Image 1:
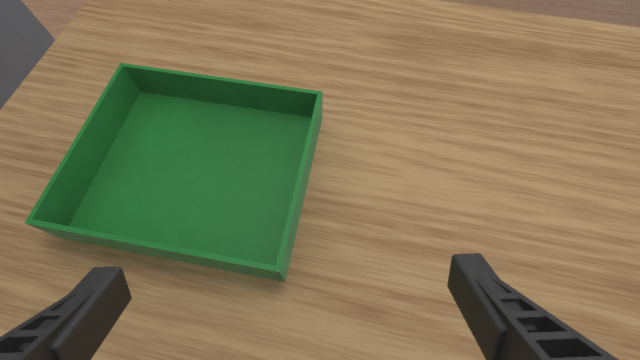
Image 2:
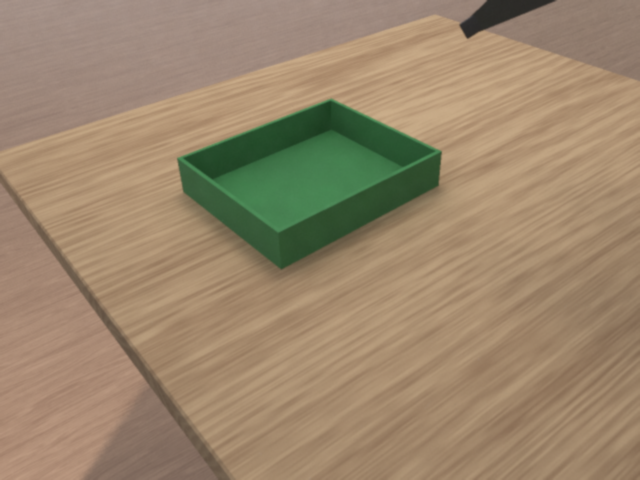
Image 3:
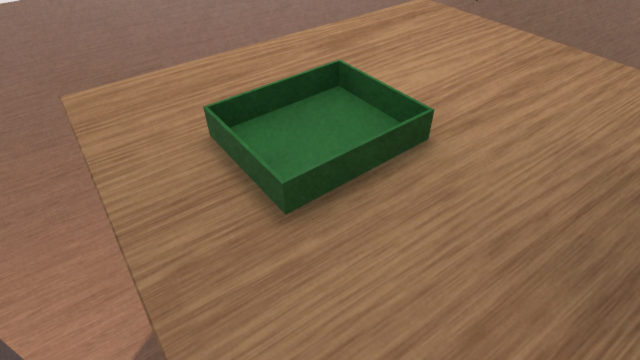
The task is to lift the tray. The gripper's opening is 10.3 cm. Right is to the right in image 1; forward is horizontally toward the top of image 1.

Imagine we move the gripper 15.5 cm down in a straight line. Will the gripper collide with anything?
No
